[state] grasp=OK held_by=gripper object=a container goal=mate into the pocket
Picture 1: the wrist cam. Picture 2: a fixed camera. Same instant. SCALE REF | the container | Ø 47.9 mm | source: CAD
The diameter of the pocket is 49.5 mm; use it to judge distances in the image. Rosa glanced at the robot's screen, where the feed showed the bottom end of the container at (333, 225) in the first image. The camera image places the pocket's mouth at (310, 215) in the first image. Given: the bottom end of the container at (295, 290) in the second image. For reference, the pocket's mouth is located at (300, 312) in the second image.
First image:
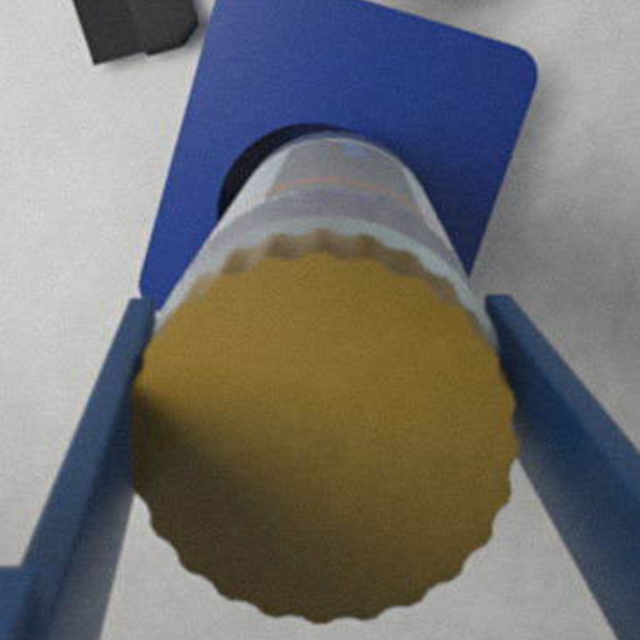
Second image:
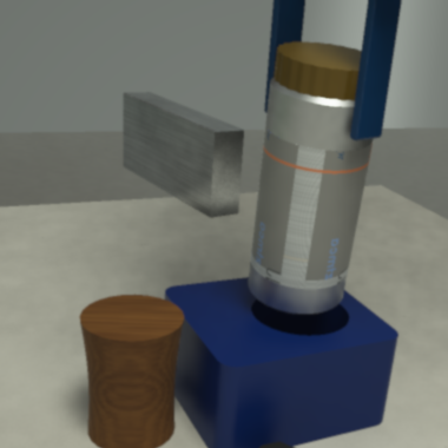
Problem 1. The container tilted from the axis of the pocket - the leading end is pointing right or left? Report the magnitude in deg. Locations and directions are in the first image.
Right, 5 degrees

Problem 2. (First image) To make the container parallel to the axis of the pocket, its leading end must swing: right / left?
Left

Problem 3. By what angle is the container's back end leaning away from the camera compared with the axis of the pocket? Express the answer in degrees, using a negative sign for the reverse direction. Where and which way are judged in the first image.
-5

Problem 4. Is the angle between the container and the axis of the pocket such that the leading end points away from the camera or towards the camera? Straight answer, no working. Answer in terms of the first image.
Away

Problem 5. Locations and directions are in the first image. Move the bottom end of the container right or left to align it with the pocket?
Left

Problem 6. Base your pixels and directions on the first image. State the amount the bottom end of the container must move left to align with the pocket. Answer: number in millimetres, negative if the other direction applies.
5
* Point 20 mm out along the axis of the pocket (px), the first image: (316, 237)
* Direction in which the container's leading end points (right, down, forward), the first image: [0.06, -0.14, 0.99]
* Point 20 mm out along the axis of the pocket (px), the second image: (304, 275)
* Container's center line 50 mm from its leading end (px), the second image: (309, 199)
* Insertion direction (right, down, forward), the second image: [-0.10, 0.91, 0.40]
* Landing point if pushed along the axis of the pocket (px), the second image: (293, 308)
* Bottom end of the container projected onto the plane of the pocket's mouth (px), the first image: (330, 214)
